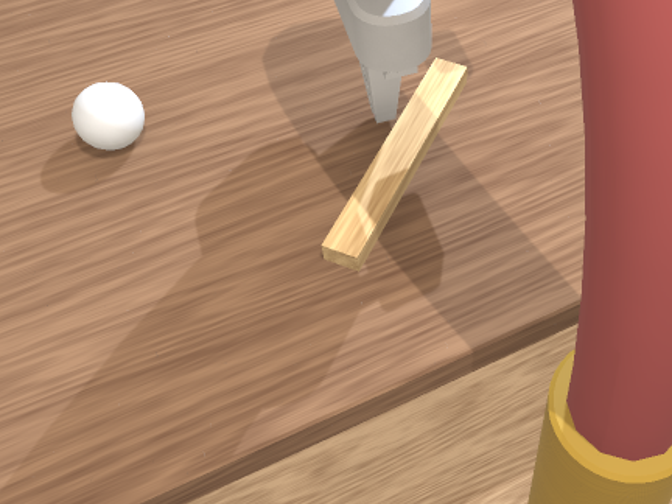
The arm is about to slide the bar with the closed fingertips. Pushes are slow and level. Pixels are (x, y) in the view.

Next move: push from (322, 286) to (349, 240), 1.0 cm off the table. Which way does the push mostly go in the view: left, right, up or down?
up

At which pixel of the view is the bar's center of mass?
(400, 156)

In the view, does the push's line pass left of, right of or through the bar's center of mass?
Through it

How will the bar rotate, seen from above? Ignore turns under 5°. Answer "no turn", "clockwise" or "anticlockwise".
no turn
